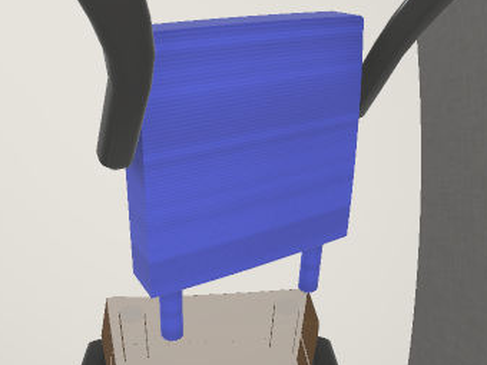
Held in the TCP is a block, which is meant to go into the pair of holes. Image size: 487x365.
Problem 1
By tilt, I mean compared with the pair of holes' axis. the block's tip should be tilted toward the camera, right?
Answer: no
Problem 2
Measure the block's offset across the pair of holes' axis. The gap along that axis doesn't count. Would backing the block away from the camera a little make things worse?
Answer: No
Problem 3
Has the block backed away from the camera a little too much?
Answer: No
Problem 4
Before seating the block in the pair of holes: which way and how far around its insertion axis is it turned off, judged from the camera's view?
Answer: counterclockwise 24°
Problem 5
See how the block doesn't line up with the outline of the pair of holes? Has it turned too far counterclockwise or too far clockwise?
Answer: counterclockwise
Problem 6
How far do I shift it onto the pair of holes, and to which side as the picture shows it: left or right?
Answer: 7 mm to the left
